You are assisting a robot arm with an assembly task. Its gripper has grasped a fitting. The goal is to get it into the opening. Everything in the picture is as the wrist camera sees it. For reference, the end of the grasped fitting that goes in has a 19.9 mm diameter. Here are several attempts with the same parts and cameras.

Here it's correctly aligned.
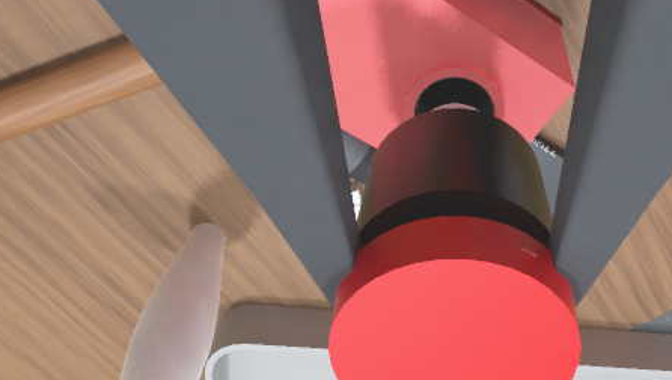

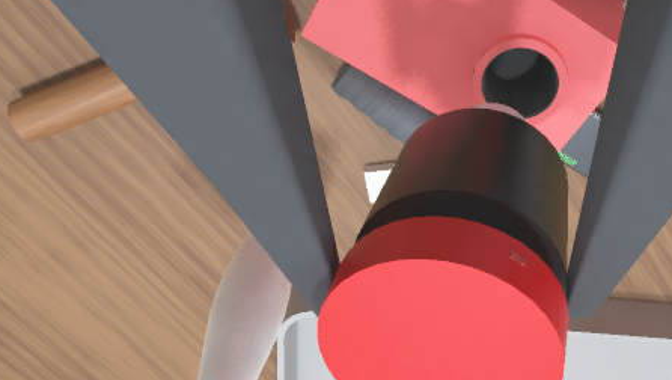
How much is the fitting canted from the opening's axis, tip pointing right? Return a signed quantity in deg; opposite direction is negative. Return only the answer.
+7

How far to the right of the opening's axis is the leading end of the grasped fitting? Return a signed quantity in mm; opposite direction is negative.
-7

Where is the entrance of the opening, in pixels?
(520, 84)

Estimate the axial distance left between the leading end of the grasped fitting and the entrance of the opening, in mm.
27

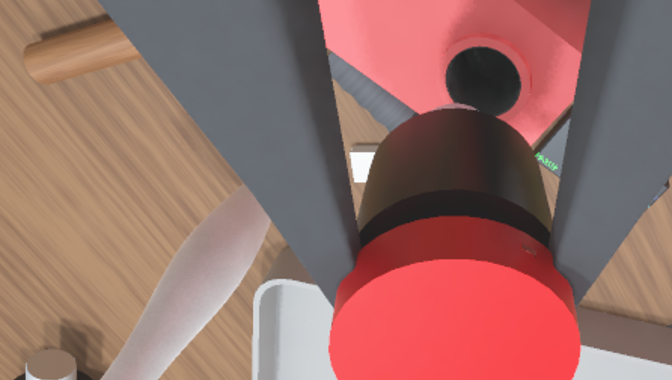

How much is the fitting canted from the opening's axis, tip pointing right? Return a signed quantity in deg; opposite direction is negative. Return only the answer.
-12

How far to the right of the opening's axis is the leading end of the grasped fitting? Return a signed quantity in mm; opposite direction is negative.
-1

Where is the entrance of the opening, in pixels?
(482, 83)

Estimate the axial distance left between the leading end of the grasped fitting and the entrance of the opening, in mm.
27

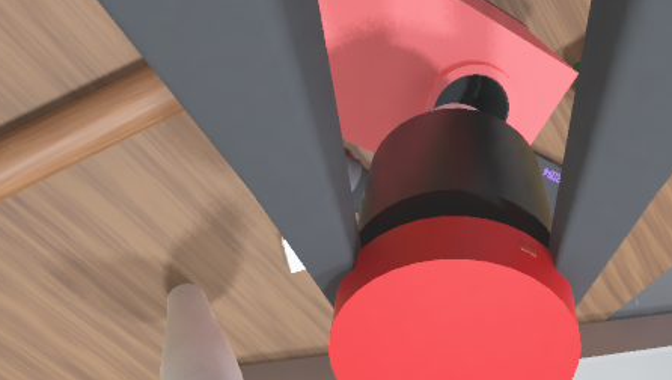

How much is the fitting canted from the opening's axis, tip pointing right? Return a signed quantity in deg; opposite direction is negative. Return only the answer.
+17

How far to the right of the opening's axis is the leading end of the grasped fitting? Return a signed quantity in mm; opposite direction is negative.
-8

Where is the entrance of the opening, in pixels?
(471, 113)

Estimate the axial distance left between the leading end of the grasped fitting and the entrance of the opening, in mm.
11
